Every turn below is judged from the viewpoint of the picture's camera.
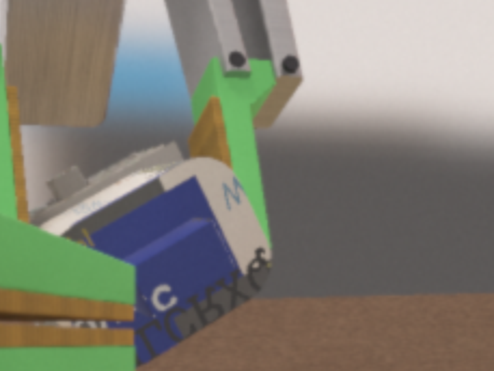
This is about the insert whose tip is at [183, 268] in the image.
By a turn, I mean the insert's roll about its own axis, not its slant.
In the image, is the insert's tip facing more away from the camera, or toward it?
Toward
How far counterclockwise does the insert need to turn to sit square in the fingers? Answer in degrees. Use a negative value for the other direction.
-29
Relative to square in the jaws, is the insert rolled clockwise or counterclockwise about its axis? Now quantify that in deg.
29° counterclockwise
